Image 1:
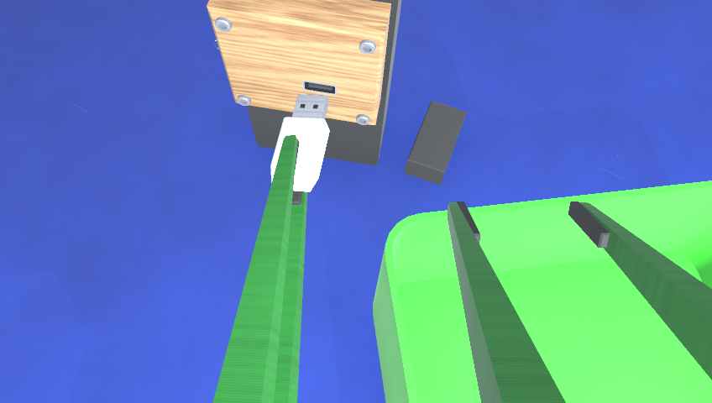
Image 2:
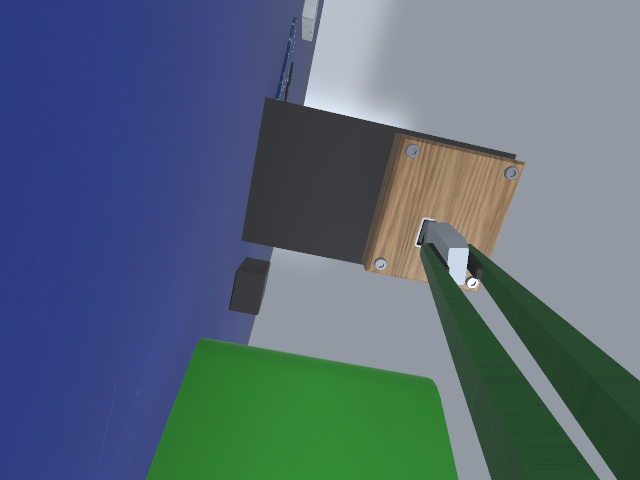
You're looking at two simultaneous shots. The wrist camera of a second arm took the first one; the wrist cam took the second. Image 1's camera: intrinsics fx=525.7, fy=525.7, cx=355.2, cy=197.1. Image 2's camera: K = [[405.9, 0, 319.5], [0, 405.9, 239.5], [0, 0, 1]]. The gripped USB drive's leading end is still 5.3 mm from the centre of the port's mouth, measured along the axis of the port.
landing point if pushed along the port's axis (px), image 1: (316, 87)
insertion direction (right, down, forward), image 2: [-0.02, -0.31, 0.95]
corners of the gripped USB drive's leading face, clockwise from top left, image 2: (425, 220), (435, 220), (433, 247), (423, 246)
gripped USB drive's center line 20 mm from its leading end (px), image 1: (302, 141)
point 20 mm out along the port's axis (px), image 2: (438, 247)
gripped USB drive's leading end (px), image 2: (429, 233)
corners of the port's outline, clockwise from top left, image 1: (304, 81), (334, 86), (334, 93), (304, 89)
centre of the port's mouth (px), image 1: (319, 87)
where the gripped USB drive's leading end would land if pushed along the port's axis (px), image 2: (426, 230)
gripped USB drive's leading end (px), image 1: (313, 97)
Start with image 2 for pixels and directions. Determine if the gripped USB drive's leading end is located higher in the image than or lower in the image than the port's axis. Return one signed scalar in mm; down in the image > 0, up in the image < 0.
-1.3
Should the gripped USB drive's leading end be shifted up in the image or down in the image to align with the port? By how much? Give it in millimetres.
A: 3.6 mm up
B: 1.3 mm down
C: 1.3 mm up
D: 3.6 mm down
B
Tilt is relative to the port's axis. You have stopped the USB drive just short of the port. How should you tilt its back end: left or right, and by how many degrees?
Right, 2°
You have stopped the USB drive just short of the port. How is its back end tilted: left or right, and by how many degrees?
Left, 2°
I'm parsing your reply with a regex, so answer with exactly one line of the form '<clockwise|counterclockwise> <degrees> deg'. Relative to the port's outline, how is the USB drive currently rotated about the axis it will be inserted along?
counterclockwise 12 deg
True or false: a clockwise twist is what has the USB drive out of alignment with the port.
False
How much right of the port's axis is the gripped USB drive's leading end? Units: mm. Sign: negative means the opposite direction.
0.3
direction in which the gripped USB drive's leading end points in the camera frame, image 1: [0.18, -0.90, 0.40]
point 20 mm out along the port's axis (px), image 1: (309, 129)
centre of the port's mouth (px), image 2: (425, 233)
